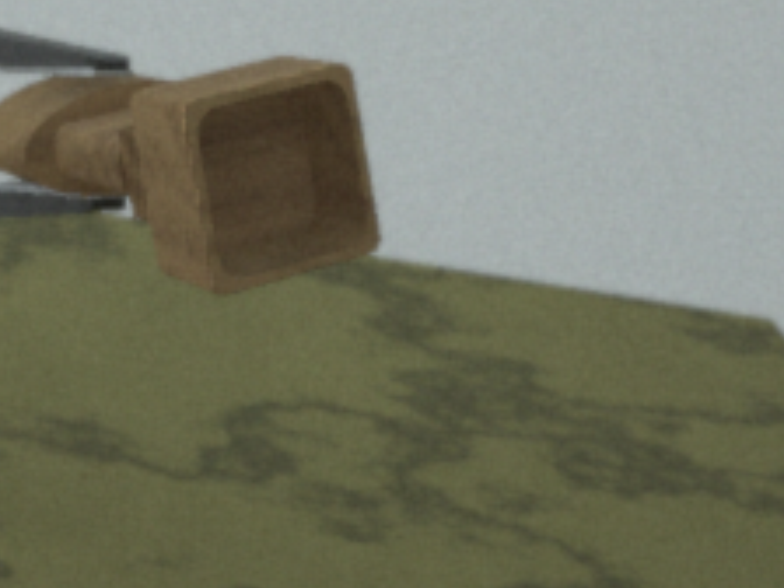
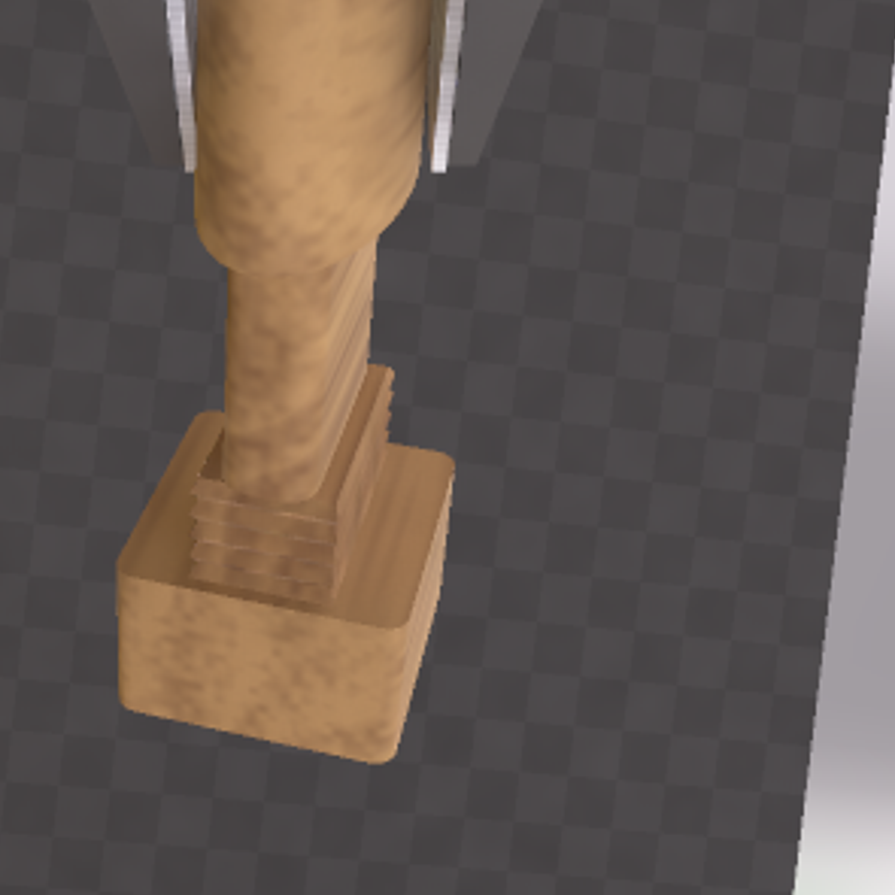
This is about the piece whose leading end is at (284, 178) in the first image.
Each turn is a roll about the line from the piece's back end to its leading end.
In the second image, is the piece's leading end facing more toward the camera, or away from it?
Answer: Away
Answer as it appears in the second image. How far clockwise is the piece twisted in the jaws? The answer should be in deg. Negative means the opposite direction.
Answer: 14
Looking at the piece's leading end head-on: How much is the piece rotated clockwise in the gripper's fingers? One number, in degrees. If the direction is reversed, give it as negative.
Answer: -14
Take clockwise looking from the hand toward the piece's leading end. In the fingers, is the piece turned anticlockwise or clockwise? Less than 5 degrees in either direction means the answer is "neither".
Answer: Clockwise
